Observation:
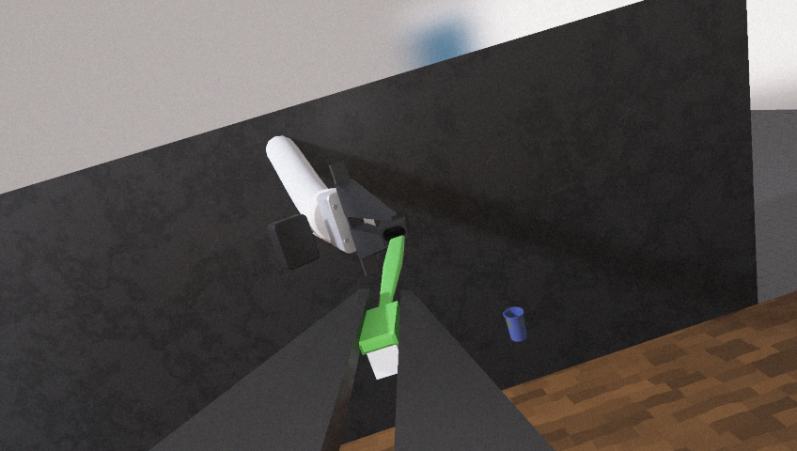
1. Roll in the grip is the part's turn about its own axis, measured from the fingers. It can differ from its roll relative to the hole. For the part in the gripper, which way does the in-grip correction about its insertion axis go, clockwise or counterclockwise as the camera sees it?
clockwise

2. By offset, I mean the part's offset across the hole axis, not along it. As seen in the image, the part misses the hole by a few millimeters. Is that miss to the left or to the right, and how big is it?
To the right, 2.7 mm

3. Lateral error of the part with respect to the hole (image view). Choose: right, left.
Right

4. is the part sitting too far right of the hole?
yes
